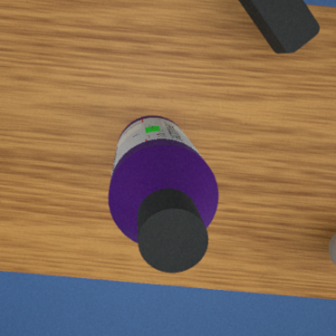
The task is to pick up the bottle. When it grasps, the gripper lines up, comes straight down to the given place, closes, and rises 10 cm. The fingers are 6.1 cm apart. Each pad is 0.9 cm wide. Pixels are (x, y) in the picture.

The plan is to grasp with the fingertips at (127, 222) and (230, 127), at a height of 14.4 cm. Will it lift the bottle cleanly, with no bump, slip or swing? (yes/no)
no
